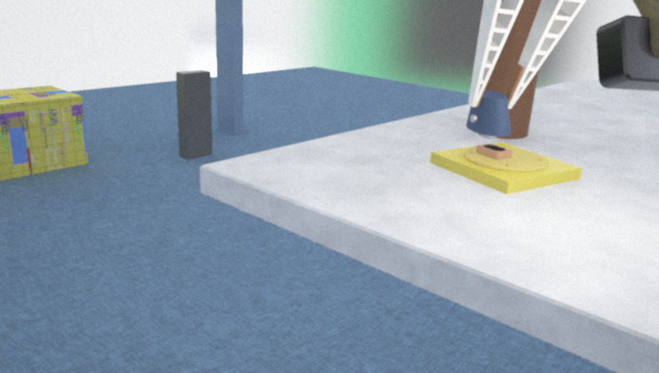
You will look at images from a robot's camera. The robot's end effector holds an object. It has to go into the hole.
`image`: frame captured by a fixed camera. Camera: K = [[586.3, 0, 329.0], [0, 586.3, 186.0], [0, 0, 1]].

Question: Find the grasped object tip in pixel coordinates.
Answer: x=487, y=135
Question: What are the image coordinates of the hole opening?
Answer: x=494, y=147
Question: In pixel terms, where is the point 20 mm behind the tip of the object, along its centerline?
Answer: x=488, y=114
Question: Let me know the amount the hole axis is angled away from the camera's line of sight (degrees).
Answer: 75.9 degrees
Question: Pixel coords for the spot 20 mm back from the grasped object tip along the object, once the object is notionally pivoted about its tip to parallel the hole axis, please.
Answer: x=490, y=114
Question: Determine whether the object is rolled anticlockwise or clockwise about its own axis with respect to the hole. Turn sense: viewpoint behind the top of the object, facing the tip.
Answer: Clockwise
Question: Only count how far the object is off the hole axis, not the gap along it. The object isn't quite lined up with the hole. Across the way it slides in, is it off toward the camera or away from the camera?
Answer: toward
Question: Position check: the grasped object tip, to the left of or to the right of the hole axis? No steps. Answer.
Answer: Left
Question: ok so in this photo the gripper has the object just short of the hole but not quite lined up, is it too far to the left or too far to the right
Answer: too far to the left
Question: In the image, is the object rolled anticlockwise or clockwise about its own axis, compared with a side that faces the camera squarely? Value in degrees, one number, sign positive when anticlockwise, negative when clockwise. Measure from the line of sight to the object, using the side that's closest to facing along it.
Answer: +34.6
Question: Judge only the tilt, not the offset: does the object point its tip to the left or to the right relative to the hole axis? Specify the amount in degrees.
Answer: Right, 3.7 degrees
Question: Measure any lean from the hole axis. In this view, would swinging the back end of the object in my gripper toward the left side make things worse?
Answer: Yes
